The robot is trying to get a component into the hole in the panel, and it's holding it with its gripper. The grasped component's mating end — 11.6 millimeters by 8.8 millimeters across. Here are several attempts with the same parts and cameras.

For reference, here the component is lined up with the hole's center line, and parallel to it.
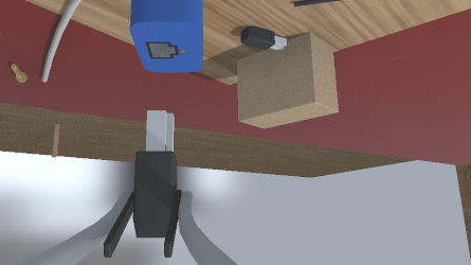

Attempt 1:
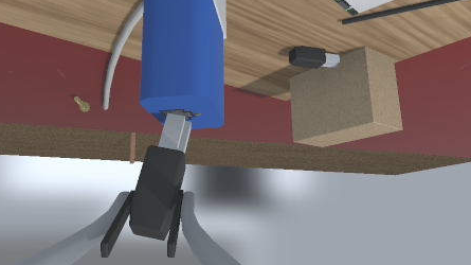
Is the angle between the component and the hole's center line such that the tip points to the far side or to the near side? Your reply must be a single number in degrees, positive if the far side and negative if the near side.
+14

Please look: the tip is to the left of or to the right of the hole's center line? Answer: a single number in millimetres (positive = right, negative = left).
+0.4

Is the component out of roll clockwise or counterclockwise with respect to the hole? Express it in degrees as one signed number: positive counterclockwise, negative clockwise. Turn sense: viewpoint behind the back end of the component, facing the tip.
-11
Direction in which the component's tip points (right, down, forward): [0.19, -0.86, 0.48]

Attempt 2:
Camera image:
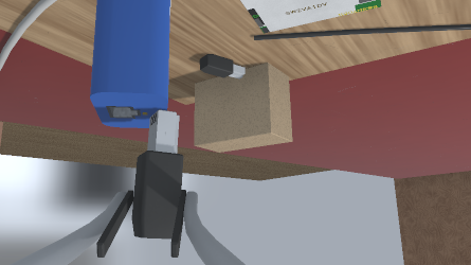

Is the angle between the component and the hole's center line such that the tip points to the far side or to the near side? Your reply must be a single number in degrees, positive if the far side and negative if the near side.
-2

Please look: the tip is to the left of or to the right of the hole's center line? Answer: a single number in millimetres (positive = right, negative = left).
+14.9

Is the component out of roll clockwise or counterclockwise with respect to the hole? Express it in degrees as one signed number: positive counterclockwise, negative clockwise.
-15
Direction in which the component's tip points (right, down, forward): [0.05, -0.97, 0.23]

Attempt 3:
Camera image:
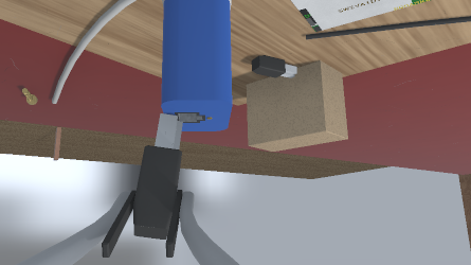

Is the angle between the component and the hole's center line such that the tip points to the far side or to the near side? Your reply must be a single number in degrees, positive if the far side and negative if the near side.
+17

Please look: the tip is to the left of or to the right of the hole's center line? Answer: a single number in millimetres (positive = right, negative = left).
-7.5

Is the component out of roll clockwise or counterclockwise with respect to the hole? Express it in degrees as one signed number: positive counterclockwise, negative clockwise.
-7
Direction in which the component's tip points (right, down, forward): [0.09, -0.85, 0.52]

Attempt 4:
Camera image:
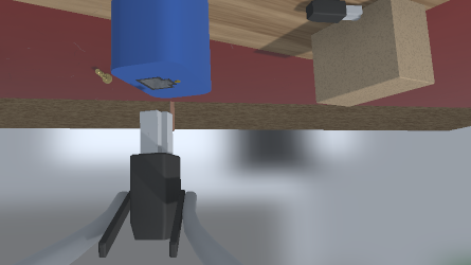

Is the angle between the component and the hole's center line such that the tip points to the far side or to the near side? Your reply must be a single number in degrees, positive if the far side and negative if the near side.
0

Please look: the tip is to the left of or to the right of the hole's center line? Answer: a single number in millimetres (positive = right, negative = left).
-0.2

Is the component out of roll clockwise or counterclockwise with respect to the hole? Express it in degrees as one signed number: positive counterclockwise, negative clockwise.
0
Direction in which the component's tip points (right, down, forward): [-0.03, -0.99, 0.16]

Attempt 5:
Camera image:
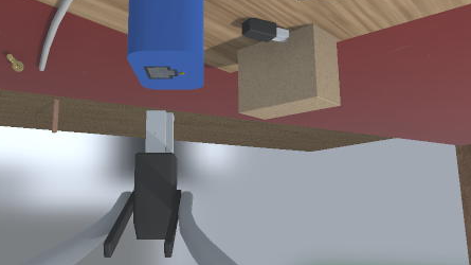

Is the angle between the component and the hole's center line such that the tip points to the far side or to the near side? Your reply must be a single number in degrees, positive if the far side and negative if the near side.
0

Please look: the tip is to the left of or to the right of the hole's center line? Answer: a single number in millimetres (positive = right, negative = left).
0.0

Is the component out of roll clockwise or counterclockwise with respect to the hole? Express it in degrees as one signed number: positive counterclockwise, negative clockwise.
0
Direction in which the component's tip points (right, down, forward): [0.00, -0.98, 0.18]

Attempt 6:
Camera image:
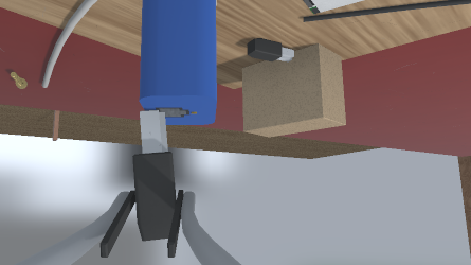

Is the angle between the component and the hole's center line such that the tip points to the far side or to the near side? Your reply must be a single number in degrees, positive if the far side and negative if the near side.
-1

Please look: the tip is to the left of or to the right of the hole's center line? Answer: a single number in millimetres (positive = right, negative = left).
-7.6

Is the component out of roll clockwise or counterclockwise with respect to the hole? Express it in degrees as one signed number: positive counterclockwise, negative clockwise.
-8
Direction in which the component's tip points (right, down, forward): [-0.10, -0.98, 0.17]

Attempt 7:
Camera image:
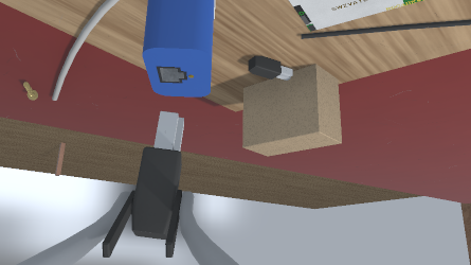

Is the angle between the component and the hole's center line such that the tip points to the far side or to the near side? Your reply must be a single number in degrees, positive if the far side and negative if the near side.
+5

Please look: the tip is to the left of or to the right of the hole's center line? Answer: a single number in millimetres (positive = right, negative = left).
+1.3

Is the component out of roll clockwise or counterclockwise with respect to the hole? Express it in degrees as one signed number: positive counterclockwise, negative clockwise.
-2
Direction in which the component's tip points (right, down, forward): [0.12, -0.91, 0.40]
